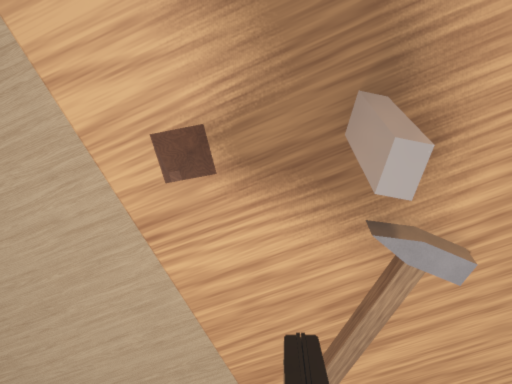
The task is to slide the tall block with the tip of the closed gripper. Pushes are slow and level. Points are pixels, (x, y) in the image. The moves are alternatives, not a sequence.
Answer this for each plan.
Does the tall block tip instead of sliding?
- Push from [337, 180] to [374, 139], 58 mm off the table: Yes.
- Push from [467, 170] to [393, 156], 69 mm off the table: Yes.
